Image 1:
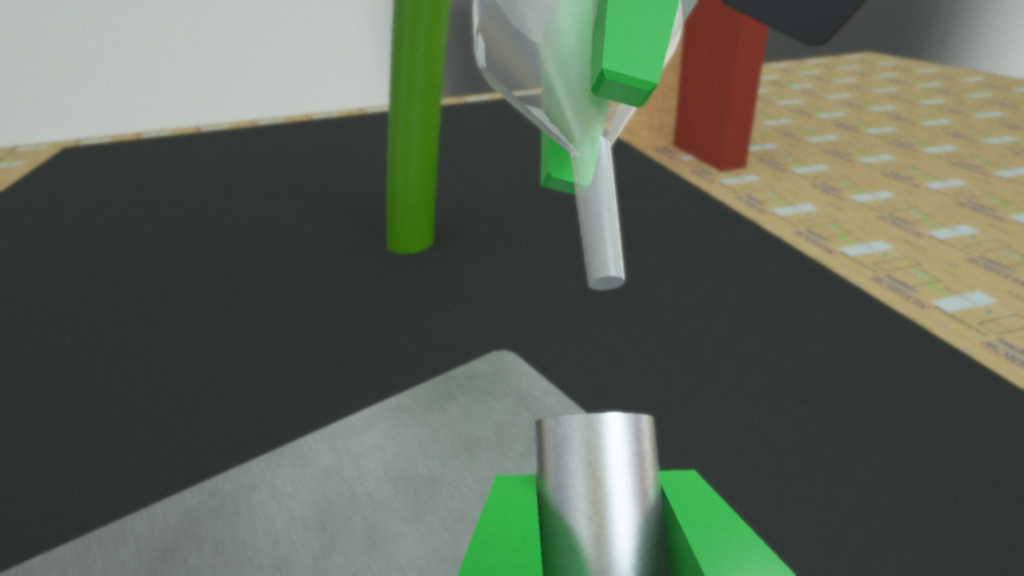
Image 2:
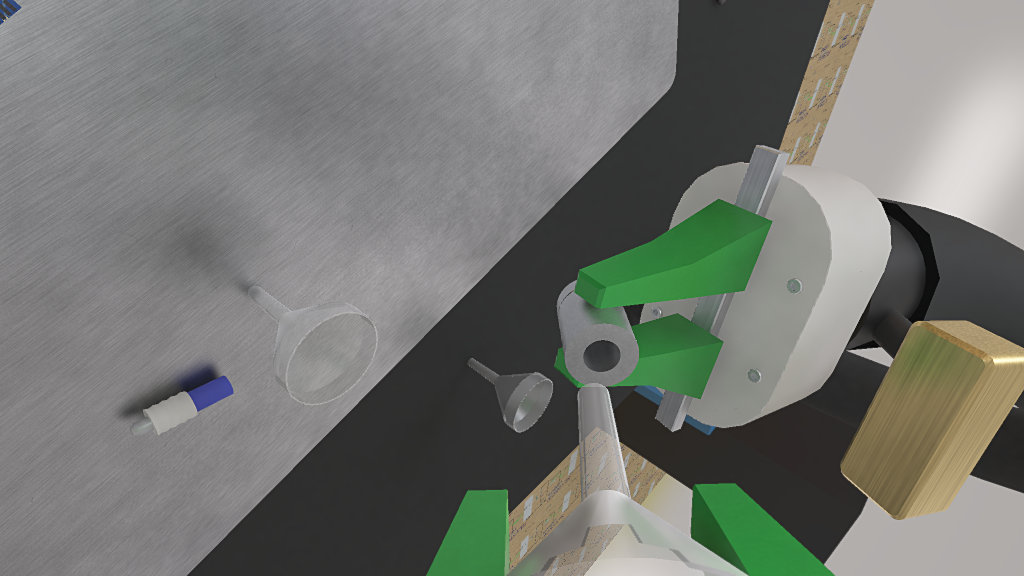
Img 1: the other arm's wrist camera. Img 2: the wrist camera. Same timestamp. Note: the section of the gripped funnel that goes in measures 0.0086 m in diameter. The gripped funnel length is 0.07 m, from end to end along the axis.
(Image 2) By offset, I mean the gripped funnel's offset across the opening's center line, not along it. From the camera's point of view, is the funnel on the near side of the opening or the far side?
The near side.
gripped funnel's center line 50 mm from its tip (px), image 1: (580, 78)
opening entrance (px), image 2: (601, 356)
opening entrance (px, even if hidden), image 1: (592, 420)
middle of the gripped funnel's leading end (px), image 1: (606, 283)
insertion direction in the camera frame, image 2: [0.00, -0.43, 0.90]
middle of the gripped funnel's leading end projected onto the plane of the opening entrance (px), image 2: (580, 334)
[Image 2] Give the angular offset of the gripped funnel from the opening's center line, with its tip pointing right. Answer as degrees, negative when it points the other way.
+3.3
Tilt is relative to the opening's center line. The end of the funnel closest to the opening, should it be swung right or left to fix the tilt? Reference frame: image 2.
It should be swung left.
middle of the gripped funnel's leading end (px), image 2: (593, 395)
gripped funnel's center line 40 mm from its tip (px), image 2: (612, 553)
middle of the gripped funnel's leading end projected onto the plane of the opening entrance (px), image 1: (618, 424)
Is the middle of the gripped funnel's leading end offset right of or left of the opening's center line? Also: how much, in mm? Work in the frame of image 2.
left, 4 mm
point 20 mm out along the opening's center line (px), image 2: (614, 402)
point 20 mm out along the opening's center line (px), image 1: (584, 305)
